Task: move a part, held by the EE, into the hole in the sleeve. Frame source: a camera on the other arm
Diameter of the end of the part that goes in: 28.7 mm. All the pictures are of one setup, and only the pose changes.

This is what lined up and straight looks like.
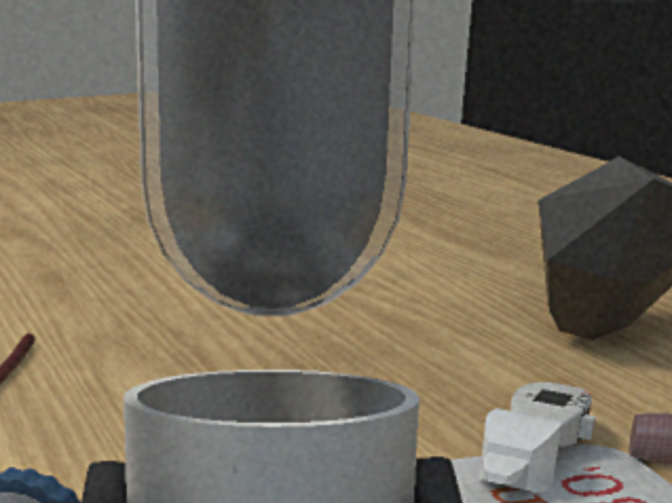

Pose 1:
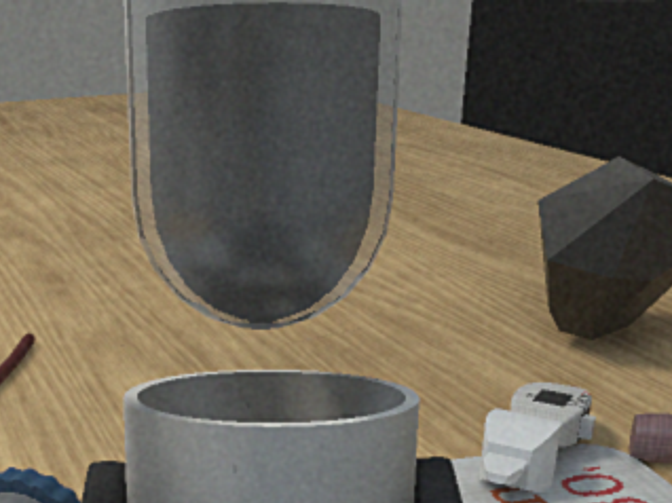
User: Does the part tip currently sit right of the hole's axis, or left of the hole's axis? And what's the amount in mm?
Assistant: Left, 1 mm
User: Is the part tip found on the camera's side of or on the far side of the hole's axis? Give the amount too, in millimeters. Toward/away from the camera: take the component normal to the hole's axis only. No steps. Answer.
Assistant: Far side, 2 mm
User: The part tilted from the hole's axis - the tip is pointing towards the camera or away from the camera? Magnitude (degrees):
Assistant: Away, 2°

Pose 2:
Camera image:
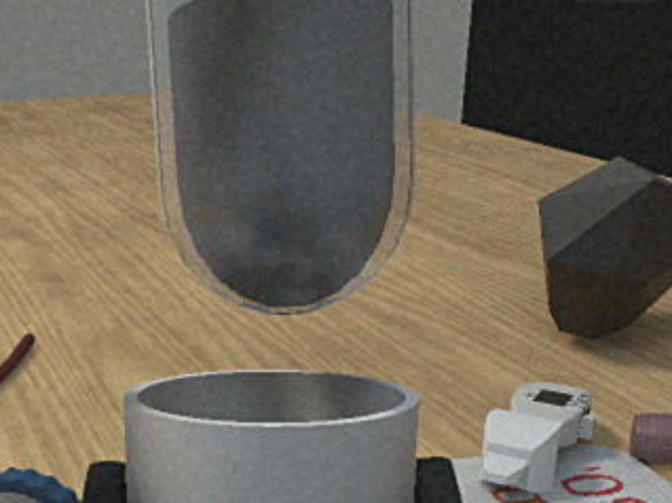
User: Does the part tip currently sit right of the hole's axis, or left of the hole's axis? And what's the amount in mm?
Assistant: Right, 2 mm
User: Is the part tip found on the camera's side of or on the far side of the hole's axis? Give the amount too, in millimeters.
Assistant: Far side, 3 mm
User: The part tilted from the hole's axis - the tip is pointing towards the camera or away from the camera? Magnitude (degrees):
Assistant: Towards, 4°

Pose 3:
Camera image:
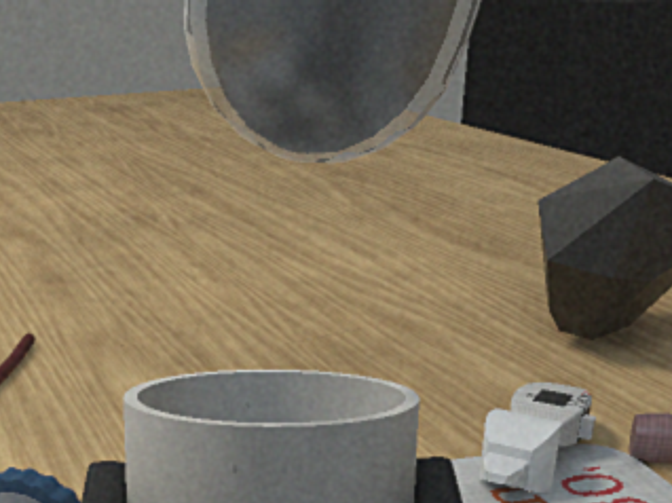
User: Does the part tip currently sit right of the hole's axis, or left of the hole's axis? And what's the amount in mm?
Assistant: Right, 2 mm
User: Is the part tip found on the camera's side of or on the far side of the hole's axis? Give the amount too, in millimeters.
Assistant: Far side, 1 mm
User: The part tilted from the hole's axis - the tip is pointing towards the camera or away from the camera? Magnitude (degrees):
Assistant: Away, 17°

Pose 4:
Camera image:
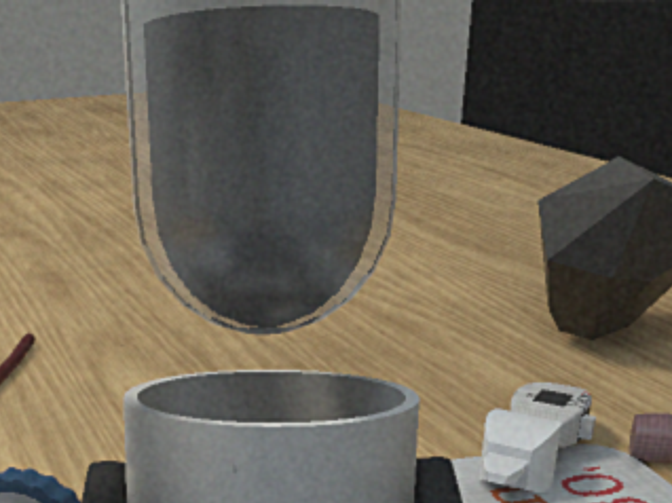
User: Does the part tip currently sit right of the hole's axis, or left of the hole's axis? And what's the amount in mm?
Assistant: Left, 1 mm
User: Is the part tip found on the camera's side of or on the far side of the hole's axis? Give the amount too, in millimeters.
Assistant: Far side, 1 mm
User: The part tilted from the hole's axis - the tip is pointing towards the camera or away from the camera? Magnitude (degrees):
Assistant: Away, 2°

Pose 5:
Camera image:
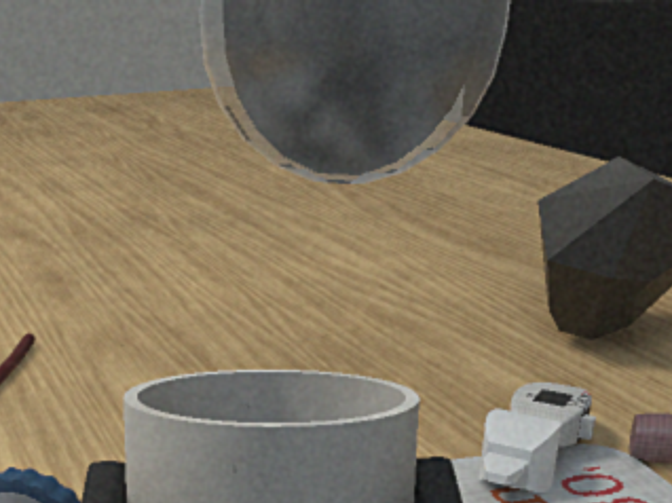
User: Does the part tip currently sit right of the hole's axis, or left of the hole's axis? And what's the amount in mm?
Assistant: Right, 7 mm
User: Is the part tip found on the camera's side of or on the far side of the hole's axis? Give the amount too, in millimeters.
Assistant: Camera's side, 8 mm
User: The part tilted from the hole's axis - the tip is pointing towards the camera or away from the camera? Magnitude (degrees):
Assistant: Away, 4°

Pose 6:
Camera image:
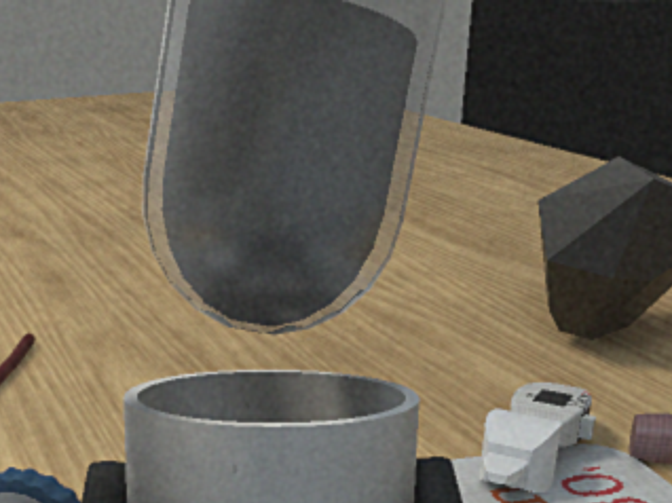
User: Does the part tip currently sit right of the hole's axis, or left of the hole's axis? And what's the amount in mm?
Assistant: Left, 2 mm
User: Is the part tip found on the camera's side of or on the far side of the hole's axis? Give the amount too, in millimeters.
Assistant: Camera's side, 2 mm
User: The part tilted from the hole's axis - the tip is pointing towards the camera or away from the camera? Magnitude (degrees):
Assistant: Towards, 6°

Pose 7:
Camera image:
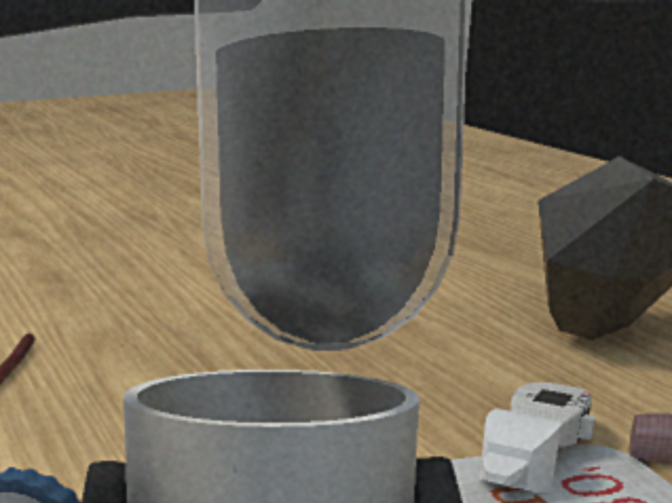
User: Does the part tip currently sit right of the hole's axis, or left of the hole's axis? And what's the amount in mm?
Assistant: Right, 7 mm
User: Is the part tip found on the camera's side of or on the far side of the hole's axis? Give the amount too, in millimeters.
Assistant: Far side, 3 mm
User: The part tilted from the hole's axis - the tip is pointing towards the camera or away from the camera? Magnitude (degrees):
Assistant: Towards, 2°
